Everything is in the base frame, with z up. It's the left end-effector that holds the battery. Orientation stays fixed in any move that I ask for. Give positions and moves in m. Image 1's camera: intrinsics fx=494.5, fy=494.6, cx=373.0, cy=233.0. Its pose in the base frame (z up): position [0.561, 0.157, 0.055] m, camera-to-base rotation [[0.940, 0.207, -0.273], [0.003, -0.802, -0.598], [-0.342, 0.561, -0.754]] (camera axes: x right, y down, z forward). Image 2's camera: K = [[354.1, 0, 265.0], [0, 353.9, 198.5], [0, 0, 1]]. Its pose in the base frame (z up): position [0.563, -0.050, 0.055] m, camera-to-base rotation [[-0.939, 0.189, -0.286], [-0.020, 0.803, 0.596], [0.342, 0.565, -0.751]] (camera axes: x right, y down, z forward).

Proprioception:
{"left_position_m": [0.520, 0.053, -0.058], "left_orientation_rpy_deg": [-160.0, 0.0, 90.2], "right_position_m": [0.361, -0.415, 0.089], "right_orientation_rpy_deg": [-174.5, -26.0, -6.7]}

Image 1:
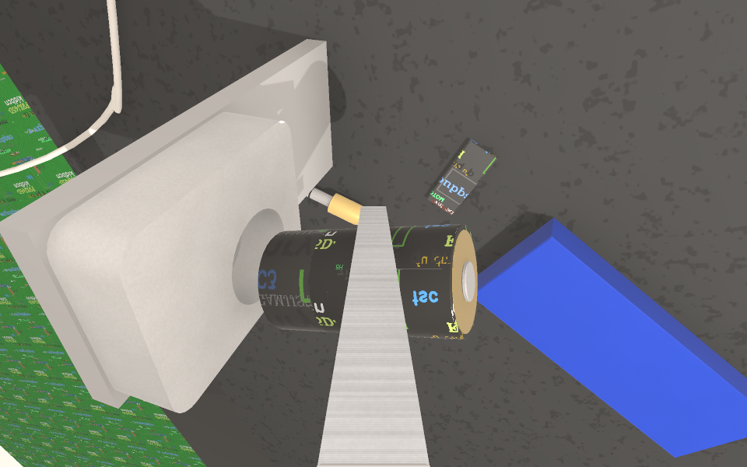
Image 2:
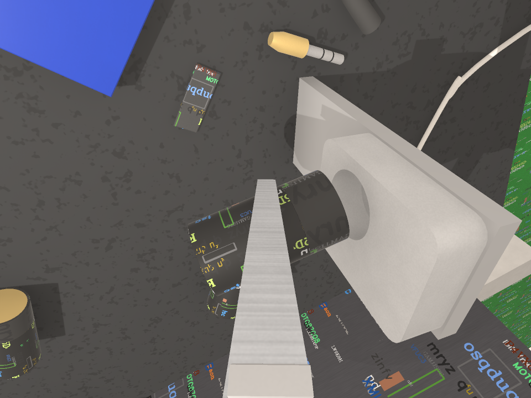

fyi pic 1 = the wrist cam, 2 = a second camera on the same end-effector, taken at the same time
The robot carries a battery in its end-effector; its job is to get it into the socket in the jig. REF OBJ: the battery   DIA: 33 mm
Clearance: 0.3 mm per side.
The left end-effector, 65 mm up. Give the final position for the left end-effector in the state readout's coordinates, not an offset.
[0.520, 0.053, 0.007]
